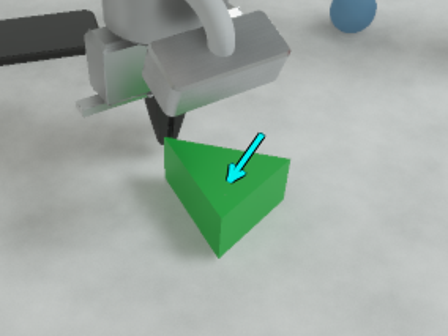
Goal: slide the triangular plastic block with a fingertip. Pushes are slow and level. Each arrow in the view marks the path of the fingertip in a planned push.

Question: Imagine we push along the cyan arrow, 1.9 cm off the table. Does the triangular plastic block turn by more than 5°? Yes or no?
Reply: No
